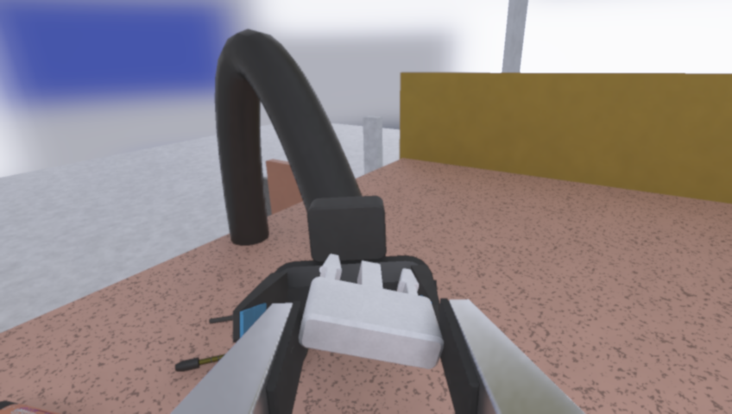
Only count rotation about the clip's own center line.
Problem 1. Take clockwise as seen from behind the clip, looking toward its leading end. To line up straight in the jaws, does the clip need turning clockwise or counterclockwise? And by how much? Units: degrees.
Counterclockwise, 14 deg
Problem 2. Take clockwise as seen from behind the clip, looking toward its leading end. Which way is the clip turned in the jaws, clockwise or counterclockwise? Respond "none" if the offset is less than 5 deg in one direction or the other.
Clockwise
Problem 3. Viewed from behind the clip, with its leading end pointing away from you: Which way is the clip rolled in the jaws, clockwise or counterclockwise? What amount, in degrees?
Clockwise, 14 deg
